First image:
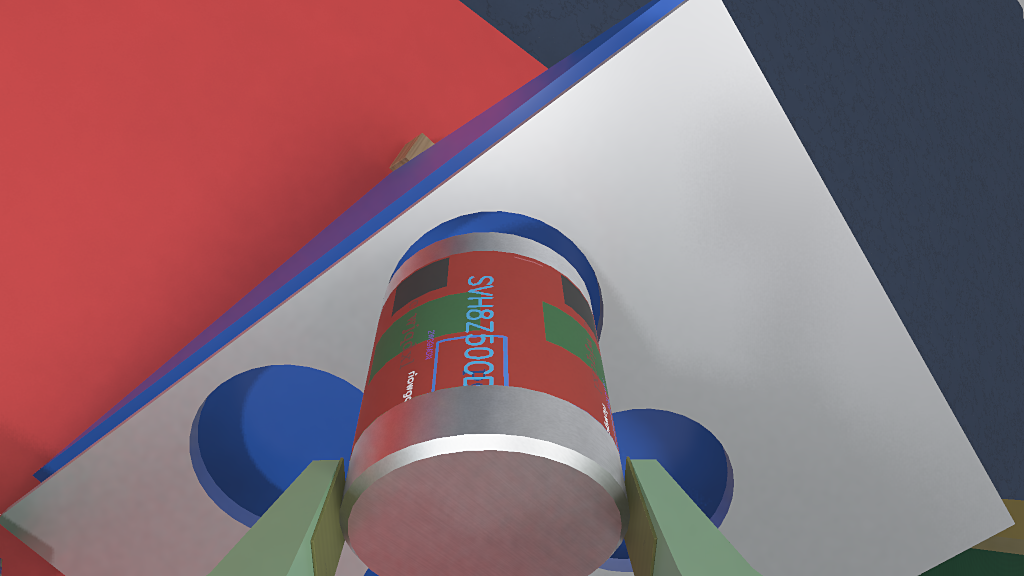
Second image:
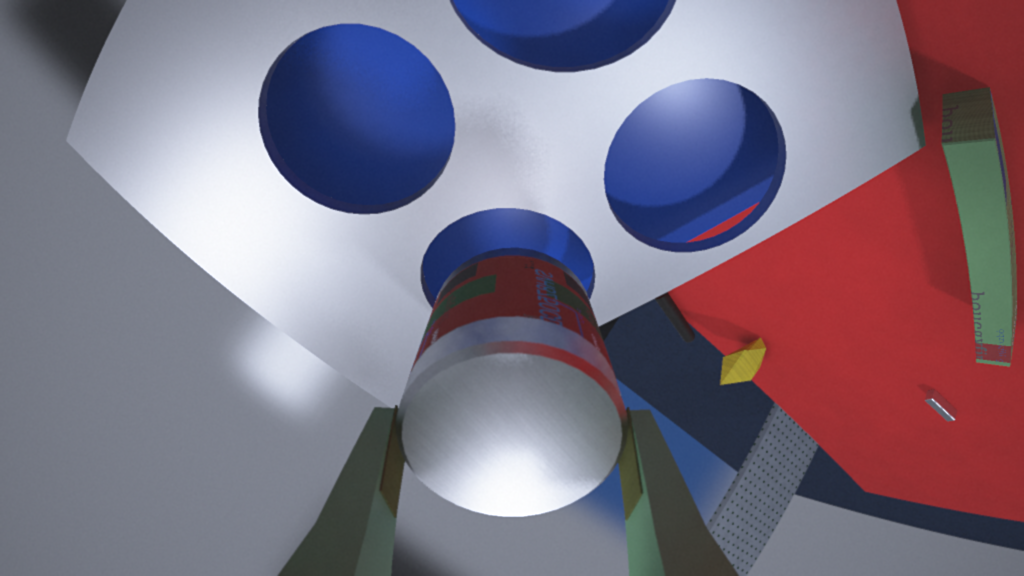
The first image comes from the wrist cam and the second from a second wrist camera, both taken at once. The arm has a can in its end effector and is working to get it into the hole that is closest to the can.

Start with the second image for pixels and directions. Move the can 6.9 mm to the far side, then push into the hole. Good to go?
No. That move goes the wrong way. Swing the can's back end 18 degrees to the far side, pivoting on its leading end. Shift the can 6.9 mm to the near side. Then guide it straight in.
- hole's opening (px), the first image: (494, 318)
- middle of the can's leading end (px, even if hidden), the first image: (487, 315)
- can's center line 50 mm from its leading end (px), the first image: (486, 457)
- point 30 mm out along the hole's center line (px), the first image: (495, 361)
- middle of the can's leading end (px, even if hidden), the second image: (512, 321)
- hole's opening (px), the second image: (507, 283)
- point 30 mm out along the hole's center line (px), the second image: (506, 340)
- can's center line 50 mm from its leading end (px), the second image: (512, 400)
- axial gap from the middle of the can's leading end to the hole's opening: 13.9 mm
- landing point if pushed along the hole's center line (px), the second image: (513, 296)
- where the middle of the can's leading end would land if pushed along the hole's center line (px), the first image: (487, 297)

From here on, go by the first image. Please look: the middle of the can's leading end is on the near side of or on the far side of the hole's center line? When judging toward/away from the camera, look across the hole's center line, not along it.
near side

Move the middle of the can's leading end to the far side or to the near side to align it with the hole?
far side

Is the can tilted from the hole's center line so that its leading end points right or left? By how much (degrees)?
0 degrees
